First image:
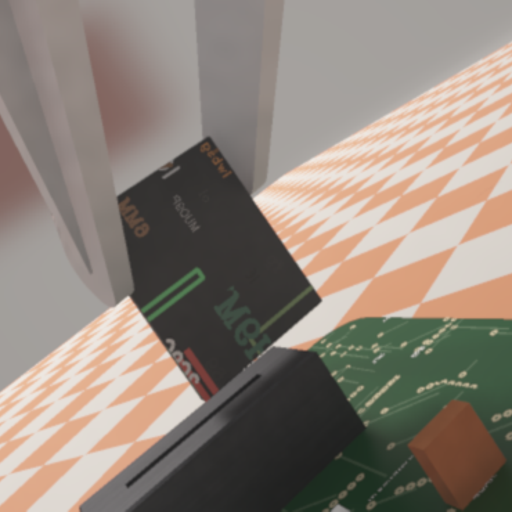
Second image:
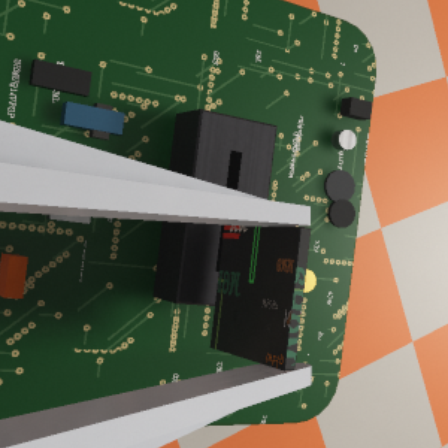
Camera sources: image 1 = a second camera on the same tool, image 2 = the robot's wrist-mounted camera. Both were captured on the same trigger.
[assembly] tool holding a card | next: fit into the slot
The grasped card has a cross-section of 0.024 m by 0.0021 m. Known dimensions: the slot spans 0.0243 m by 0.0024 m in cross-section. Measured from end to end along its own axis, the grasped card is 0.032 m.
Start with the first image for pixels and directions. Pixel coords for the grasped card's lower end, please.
[265, 349]
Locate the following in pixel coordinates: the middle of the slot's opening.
[196, 427]
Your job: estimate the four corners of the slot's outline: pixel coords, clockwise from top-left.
[124, 484], [257, 373], [262, 375], [127, 488]
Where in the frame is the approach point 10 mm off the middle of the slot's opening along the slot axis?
[158, 370]
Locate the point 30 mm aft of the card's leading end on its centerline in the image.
[153, 188]
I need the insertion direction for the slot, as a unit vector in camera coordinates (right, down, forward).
[0.55, 0.84, 0.02]
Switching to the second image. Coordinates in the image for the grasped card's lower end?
[222, 286]
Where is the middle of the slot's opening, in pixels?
[229, 211]
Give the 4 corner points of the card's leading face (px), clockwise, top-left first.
[224, 225], [234, 226], [220, 347], [209, 347]
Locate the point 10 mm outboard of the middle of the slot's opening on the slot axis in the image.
[250, 212]
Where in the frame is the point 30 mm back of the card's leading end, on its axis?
[292, 298]
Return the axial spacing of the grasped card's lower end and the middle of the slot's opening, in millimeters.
3 mm
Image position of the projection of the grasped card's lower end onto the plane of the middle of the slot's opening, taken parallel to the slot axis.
[216, 285]
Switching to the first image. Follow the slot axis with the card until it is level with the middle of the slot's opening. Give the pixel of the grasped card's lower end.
[274, 363]
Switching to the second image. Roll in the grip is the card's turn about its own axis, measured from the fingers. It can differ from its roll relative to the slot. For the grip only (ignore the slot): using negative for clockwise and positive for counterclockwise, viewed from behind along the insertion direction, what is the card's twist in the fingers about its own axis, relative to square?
-6.3°
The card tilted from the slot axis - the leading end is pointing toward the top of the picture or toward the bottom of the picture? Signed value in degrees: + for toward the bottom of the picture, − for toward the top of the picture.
1.4
